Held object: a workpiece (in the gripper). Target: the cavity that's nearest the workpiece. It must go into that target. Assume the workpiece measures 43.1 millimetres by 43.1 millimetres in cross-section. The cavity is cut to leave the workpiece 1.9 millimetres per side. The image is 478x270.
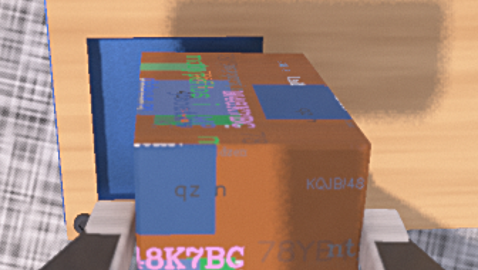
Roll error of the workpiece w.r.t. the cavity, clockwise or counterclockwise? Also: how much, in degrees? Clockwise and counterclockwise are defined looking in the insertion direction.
clockwise, 1 degree
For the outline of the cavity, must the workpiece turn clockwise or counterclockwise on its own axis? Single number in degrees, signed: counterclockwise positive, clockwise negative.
1
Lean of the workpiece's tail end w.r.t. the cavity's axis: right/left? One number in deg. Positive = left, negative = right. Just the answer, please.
0
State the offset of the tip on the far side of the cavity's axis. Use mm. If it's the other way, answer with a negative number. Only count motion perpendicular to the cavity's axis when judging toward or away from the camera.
3.6
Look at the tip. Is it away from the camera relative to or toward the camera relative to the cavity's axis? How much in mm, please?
away, 3.6 mm
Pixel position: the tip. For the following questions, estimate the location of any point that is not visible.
(221, 129)
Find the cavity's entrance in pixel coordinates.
(177, 122)
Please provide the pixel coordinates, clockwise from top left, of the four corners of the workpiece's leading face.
(144, 54), (299, 56), (290, 197), (147, 198)
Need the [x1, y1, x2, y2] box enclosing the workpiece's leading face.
[144, 54, 299, 198]
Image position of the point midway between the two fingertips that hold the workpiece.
(246, 223)
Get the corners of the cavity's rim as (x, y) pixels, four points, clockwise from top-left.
(85, 37), (263, 36), (260, 198), (97, 202)
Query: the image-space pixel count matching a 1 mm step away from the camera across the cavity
3.5
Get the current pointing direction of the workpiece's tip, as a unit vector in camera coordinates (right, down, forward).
[-0.09, -0.42, 0.90]
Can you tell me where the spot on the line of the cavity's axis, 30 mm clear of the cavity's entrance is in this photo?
(180, 158)
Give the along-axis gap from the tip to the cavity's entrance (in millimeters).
1.0 mm
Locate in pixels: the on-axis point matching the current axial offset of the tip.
(177, 123)
